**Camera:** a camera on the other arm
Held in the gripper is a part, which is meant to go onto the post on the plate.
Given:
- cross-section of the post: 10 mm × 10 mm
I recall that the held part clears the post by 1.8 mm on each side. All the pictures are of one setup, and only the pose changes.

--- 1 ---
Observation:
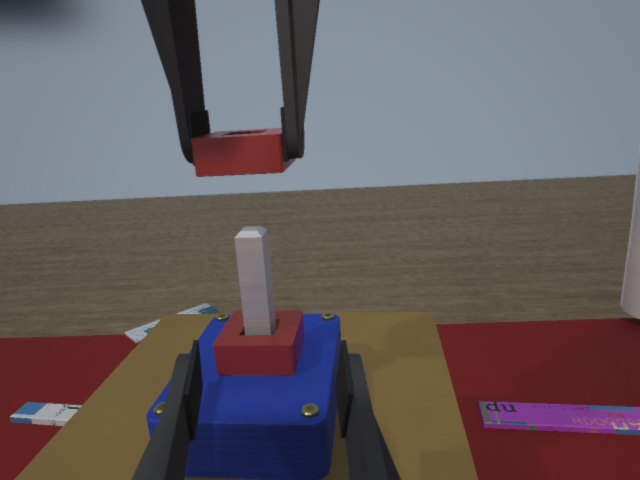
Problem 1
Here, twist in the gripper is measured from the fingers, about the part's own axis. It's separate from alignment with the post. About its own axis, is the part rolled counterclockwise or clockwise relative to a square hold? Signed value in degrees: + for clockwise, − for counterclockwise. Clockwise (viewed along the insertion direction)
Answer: 0
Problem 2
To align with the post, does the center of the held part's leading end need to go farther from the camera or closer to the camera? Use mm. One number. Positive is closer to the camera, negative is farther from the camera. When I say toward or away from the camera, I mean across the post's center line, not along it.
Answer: 0.7
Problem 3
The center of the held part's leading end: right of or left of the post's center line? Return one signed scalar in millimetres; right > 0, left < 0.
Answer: 1.6
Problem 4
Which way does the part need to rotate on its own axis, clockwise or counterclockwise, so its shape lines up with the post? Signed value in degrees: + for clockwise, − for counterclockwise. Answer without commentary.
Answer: 0

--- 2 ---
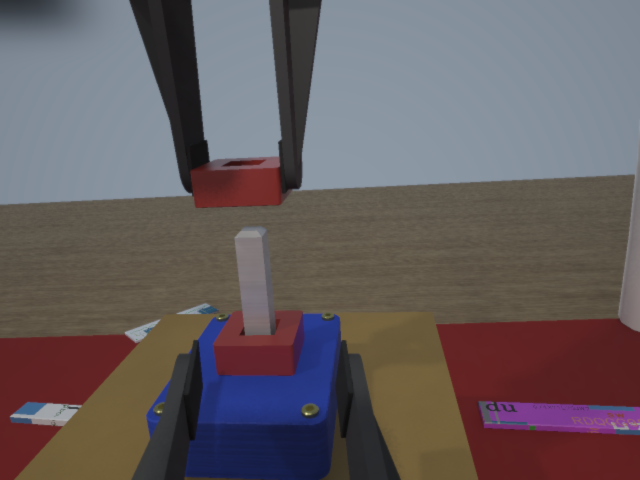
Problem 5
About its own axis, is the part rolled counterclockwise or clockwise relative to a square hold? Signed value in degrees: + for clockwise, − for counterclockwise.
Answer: 0
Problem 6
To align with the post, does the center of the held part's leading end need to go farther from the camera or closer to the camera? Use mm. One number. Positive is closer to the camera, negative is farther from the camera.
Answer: 0.0
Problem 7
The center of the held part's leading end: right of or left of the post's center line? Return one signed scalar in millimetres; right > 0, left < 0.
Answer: 0.0
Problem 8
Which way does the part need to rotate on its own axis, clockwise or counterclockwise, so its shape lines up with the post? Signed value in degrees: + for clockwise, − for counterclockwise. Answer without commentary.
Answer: 0

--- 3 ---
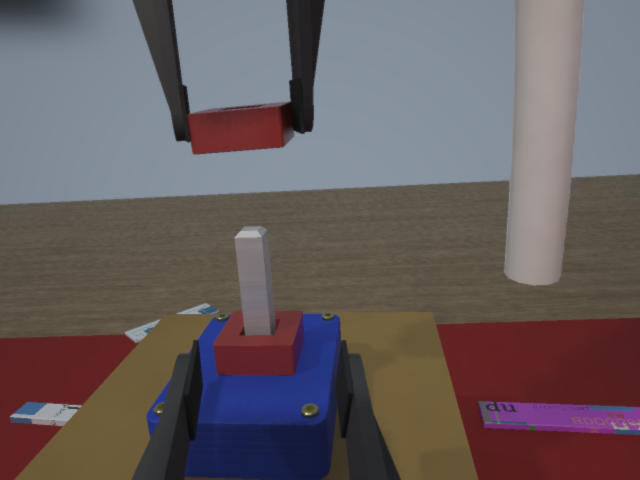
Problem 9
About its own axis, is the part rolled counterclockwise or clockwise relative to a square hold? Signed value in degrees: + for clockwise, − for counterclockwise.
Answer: 15
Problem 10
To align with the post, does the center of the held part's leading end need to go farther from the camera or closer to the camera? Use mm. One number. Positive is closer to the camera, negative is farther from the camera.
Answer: -4.1
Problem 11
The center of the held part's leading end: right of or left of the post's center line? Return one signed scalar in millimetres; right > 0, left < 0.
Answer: 1.6
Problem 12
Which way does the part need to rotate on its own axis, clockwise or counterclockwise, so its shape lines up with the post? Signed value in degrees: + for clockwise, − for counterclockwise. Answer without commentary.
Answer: 2

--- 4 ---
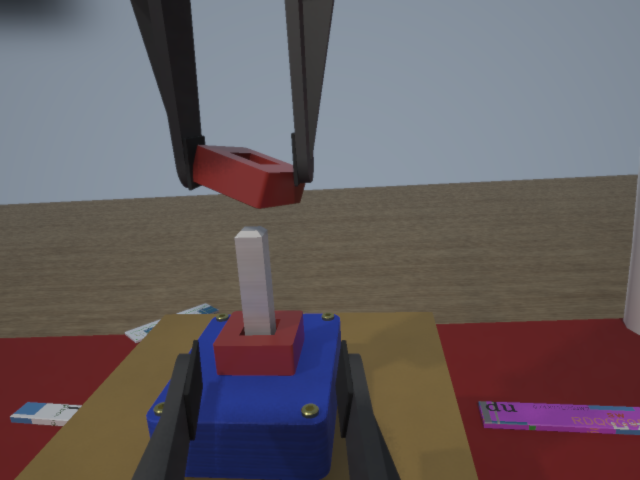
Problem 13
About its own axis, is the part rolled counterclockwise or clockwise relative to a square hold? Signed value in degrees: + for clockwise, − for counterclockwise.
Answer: 21
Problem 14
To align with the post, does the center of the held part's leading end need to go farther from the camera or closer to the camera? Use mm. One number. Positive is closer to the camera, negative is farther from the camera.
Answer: 0.1
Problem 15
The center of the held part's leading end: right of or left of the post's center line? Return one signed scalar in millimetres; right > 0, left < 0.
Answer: 0.0
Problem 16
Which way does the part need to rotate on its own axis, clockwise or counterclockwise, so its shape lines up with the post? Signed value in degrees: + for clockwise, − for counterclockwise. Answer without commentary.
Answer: -21

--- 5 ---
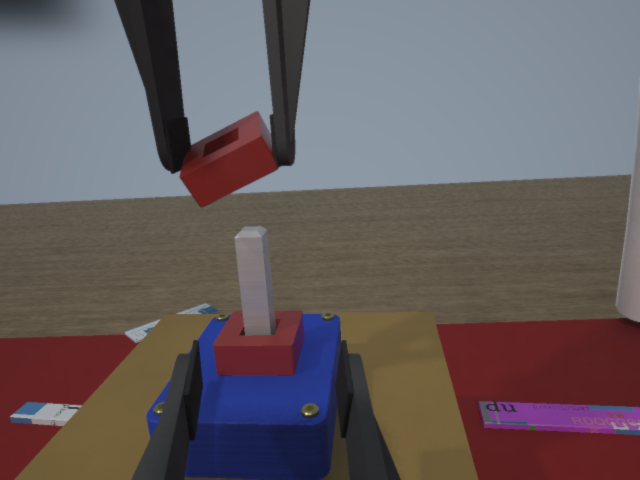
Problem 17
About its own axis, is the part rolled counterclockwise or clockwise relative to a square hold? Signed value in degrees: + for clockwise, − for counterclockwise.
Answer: -13
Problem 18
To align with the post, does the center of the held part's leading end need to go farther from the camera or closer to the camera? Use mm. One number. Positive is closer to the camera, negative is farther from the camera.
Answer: -0.6
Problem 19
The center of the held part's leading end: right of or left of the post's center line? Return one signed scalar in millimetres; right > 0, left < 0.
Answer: -2.0
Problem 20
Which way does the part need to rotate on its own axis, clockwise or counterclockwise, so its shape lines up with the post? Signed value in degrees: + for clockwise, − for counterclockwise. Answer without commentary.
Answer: 10

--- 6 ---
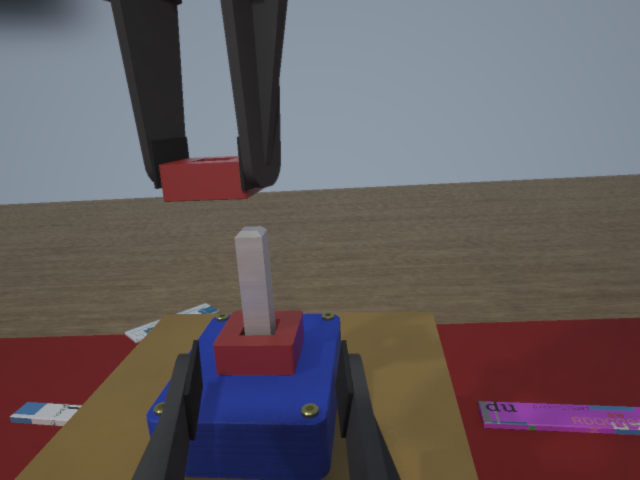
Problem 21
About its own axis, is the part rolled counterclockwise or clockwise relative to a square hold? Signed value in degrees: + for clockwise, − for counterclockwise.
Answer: -18
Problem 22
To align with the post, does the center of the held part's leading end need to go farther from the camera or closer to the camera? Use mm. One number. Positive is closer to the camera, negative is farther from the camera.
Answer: 4.1
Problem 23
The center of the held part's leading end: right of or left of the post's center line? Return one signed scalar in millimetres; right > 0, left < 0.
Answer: -10.2
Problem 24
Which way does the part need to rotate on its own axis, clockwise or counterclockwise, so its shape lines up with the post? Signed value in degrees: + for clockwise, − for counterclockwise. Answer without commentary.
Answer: -1

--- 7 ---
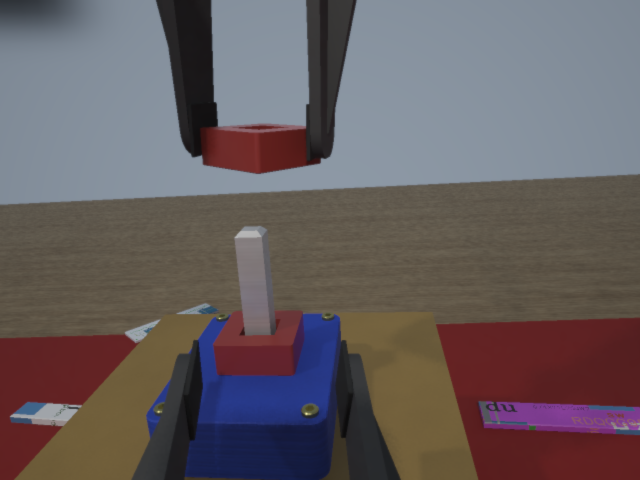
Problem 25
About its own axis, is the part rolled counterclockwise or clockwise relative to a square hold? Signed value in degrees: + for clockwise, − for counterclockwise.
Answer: 28
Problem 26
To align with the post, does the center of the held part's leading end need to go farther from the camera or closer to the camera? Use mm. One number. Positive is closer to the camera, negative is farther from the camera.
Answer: -4.3
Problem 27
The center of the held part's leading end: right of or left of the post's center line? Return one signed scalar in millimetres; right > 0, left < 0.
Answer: 6.2

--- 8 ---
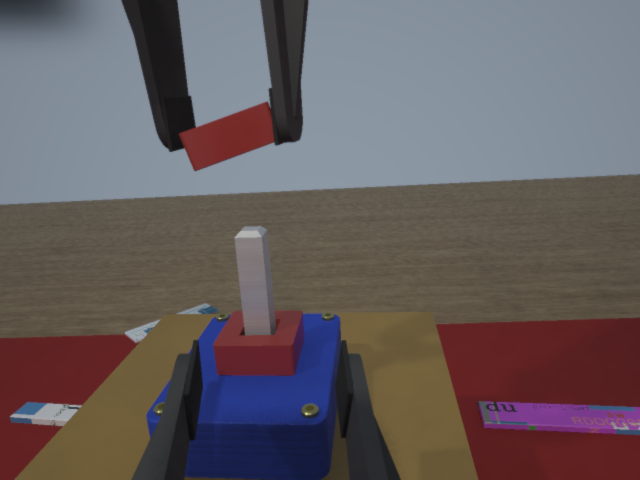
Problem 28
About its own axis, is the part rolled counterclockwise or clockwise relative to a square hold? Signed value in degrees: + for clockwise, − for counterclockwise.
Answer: -20
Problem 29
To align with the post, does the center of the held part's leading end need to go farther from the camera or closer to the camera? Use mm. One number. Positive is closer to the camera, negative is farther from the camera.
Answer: -3.0
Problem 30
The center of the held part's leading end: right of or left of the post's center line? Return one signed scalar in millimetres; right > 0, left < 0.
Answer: -0.9
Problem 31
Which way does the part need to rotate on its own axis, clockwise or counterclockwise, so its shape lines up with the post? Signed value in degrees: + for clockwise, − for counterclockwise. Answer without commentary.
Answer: 12
